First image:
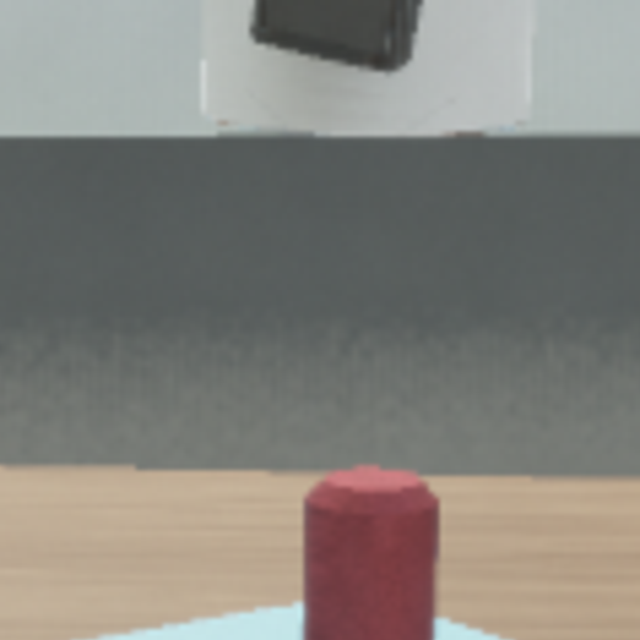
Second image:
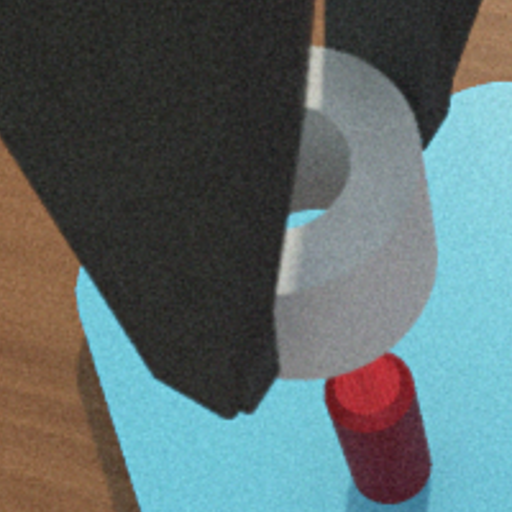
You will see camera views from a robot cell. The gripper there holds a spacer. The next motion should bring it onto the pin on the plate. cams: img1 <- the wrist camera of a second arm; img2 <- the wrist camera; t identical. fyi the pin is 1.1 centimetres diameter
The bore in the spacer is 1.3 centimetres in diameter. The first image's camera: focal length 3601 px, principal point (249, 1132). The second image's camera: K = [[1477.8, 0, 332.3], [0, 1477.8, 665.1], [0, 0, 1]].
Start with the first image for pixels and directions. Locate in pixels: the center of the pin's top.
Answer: (372, 479)

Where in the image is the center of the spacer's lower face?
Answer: (365, 116)

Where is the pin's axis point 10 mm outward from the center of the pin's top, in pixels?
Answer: (376, 354)

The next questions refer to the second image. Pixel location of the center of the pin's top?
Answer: (367, 384)

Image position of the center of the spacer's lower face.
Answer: (311, 266)

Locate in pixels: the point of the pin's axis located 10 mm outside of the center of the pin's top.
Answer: (355, 343)

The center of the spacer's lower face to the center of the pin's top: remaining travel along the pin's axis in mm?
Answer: 29 mm

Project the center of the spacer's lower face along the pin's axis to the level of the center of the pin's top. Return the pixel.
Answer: (351, 393)

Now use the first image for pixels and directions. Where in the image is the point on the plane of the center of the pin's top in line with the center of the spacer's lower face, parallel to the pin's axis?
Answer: (356, 483)

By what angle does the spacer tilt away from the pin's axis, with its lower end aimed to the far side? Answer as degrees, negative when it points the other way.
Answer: 0

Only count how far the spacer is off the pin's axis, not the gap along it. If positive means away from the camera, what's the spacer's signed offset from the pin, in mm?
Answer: -2 mm

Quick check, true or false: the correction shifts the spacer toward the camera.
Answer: False

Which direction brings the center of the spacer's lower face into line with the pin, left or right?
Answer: right

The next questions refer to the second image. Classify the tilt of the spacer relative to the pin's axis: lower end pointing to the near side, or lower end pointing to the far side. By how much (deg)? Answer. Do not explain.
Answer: 0°
